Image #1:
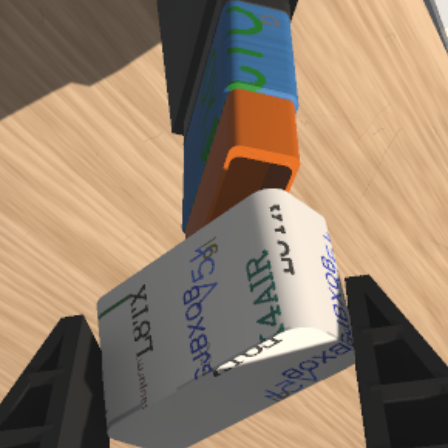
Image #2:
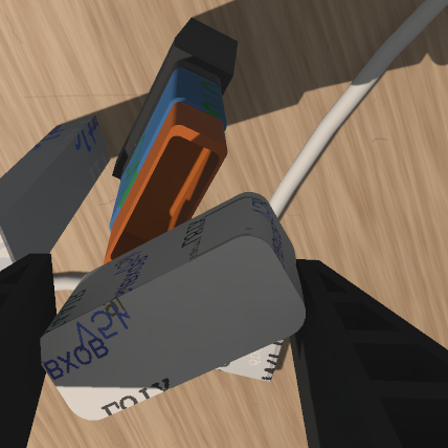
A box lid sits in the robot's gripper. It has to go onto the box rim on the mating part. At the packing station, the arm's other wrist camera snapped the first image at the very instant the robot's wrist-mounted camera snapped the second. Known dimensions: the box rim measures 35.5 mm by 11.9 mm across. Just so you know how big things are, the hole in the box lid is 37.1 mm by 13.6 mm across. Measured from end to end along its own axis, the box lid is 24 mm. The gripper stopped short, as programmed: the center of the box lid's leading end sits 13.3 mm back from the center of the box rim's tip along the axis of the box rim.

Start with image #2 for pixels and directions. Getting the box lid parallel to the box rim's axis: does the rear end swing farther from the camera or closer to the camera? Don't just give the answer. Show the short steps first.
Leading end at (183, 271)
20 mm back along its center line: (168, 322)
If it were straight, that would be at (182, 342)
The difference has a component of 18.0 px closer to the camera
At about 5.29 px/mm, that's 18.0 / 5.29 = 3.4 mm
Its rear end leans asin(3.4 / 20) = 10° that way, so its leading end points farther from the camera
=> farther
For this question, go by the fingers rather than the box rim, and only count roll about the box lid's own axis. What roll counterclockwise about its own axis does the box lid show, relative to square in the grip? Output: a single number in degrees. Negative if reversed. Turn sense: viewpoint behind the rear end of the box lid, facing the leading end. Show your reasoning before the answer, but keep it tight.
Across its leading end, its midline runs from (161, 234) to (205, 307)
Square in the fingers, that would run from (183, 229) to (182, 311)
So it's rolled about 31° counterclockwise
=> 31
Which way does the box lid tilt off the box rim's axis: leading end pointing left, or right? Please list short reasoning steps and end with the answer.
Leading end at (183, 271)
20 mm back along its center line: (168, 322)
If it were straight, that would be at (182, 342)
The difference has a component of 14.7 px left
At about 6.55 px/mm, that's 14.7 / 6.55 = 2.2 mm
Its rear end leans asin(2.2 / 20) = 6° that way, so its leading end points right
=> right
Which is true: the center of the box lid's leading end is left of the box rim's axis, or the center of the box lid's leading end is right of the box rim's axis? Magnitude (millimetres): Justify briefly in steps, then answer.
Leading end at (183, 271), box rim at (162, 210)
Gap along the axis ≈ 13.3 mm
Pushed straight on, it lands at (183, 235)
Its miss has a component of 22.6 px right
Scale that way ≈ 4.94 px/mm
Offset = 22.6 / 4.94 = 4.6 mm
=> 4.6 mm right
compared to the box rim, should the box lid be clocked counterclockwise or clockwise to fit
counterclockwise
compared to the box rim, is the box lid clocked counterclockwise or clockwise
clockwise
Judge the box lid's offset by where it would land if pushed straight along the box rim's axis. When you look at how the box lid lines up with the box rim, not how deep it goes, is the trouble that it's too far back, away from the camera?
Yes
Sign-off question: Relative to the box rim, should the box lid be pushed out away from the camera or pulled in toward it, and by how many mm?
In toward the camera, 5.6 mm
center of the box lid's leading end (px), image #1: (206, 266)
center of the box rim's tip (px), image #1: (237, 230)
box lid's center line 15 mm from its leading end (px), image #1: (219, 346)
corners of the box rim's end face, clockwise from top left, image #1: (231, 143), (303, 158), (242, 301), (182, 290)
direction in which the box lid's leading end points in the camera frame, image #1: [-0.14, -0.86, 0.48]
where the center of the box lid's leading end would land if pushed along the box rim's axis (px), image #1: (206, 209)
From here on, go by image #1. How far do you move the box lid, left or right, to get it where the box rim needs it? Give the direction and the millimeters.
5.3 mm right
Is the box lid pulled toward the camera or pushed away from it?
pulled
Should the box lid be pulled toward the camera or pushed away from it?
pushed
